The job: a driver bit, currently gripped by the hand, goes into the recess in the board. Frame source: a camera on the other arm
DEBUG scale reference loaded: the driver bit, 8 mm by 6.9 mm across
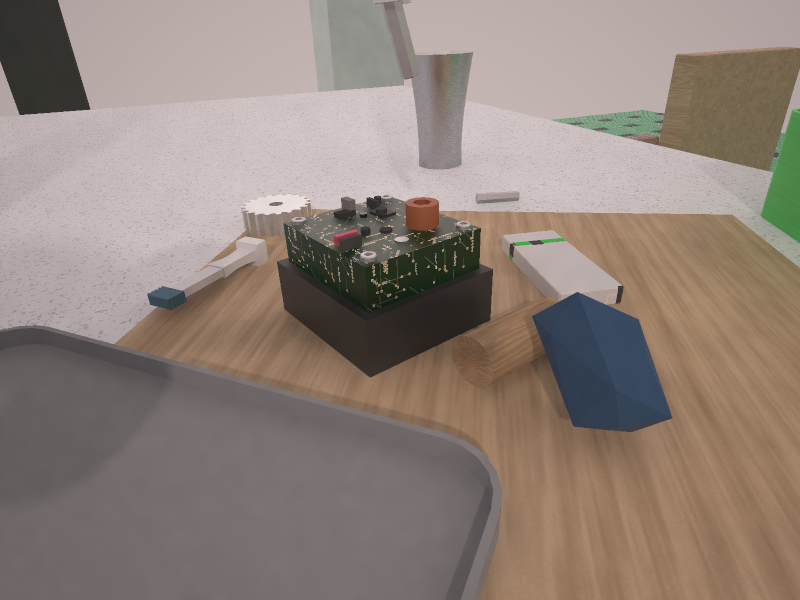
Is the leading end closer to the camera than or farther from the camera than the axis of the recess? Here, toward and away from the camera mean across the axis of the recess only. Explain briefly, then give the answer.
Leading end at (410, 76), recess at (422, 202)
Gap along the axis ≈ 51.4 mm
Pushed straight in, it lands at (413, 199)
Its miss has a component of 2.9 px farther from the camera
Scale that way ≈ 0.67 px/mm
Offset = 2.9 / 0.67 = 4.3 mm
Answer: farther

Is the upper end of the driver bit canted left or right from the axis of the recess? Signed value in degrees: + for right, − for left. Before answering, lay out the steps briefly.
Leading end at (410, 76)
20 mm back along its center line: (396, 23)
If it were straight, that would be at (409, 20)
The difference has a component of 12.7 px left
At about 2.6 px/mm, that's 12.7 / 2.6 = 4.9 mm
Its upper end leans asin(4.9 / 20) = 14° that way, so its leading end points right
Answer: -14

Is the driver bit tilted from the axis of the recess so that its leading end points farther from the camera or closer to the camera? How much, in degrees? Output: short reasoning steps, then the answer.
If it were straight, the driver bit would be seen about 85° from end-on
It's seen about 75° from end-on
Its upper end leans 85 - 75 = 10° closer to the camera, so its leading end points farther from the camera
Answer: farther, 10 degrees

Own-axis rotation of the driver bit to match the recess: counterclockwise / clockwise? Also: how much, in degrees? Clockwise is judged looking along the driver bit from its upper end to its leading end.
counterclockwise, 23 degrees

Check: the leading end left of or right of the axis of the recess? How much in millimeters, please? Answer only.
left, 3.6 mm

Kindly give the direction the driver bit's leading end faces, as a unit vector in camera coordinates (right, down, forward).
[0.28, 0.75, 0.59]
